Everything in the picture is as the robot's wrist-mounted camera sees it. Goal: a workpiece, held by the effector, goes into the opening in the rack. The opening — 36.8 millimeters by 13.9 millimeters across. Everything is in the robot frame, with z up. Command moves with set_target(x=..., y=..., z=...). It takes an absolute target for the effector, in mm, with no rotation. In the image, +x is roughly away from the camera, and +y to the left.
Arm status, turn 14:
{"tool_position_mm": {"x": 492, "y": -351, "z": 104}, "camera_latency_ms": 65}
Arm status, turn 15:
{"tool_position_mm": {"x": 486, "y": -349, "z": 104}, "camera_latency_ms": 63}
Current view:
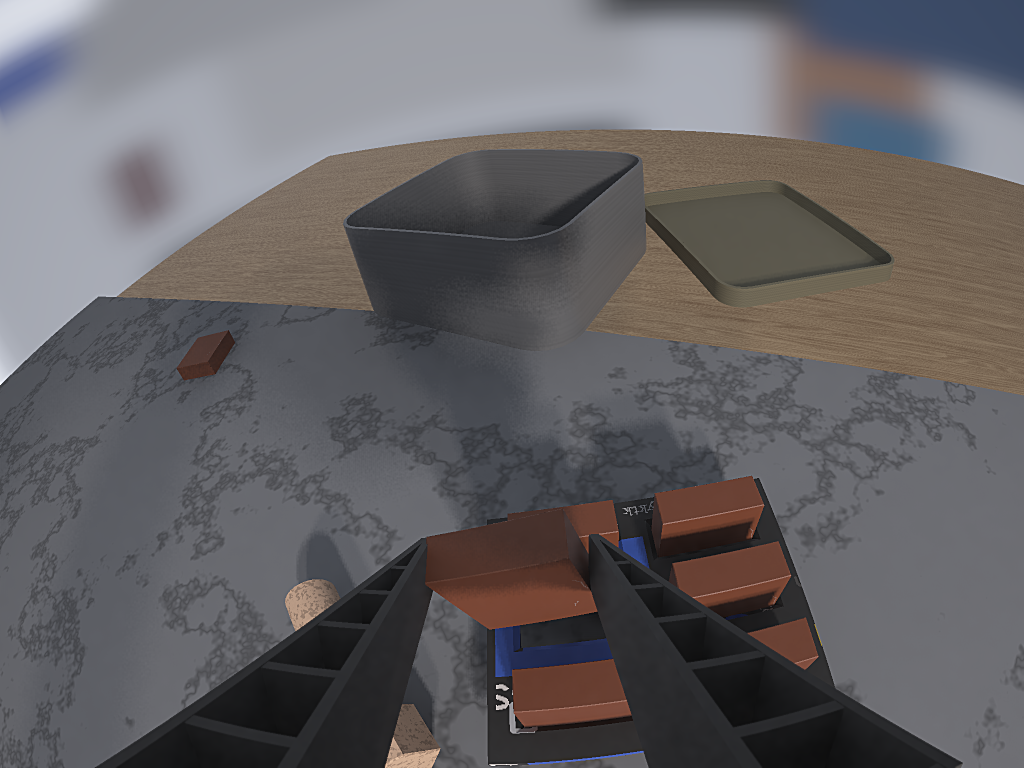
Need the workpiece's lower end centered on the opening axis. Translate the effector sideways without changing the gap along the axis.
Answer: set_target(x=485, y=-357, z=104)
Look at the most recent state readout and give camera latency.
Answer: 63 ms
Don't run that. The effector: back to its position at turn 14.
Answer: set_target(x=492, y=-351, z=104)
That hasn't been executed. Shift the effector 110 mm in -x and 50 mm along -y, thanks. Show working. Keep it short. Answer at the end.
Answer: Now at {"x": 486, "y": -349, "z": 104}
Move by {"x": -110, "y": -50, "z": 0}
x: 486 - 110 = 376
y: -349 - 50 = -399
z: 104 + 0 = 104
So: set_target(x=376, y=-399, z=104)
